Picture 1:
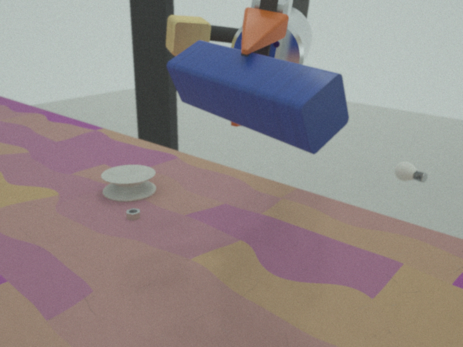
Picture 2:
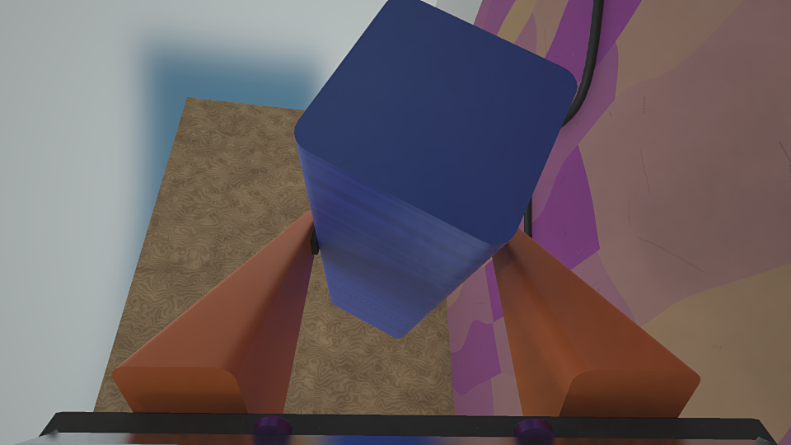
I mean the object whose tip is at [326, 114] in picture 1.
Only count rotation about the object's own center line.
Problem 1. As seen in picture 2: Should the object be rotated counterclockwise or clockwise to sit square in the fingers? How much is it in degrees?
Counterclockwise, 27°
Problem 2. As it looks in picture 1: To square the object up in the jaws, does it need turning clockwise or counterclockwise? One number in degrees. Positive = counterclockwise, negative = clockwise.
-27
